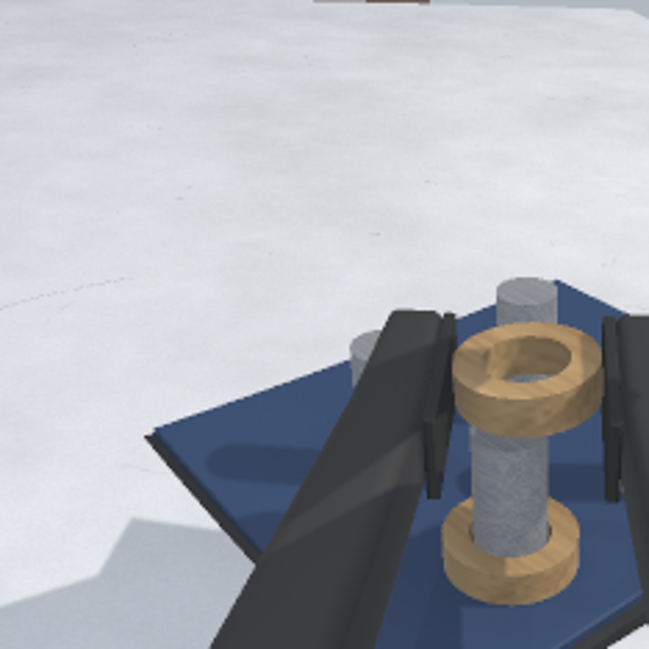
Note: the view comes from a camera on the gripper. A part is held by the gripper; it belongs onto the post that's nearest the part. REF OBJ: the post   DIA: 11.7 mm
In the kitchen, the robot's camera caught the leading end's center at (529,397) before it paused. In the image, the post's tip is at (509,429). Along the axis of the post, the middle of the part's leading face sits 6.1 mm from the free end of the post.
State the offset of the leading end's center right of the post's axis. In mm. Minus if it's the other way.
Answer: 3.0
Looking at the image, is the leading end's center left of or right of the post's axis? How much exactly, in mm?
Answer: 3.0 mm right
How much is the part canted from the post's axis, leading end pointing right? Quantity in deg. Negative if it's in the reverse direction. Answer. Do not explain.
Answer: 4.0
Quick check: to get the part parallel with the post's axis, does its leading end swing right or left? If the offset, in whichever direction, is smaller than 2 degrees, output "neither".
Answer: left
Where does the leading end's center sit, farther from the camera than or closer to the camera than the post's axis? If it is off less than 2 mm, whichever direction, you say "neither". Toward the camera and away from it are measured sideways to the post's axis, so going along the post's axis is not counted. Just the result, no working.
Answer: neither
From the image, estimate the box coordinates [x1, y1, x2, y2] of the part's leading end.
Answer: [455, 359, 603, 438]
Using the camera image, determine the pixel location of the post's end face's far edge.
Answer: (509,408)
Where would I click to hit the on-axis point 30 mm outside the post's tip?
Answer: (508,251)
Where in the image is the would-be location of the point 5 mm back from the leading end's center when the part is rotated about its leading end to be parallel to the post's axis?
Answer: (529,368)
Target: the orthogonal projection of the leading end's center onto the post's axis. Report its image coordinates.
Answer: (509,396)
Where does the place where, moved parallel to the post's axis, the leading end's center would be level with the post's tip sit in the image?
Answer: (529,430)
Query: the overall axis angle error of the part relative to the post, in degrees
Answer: 4.0
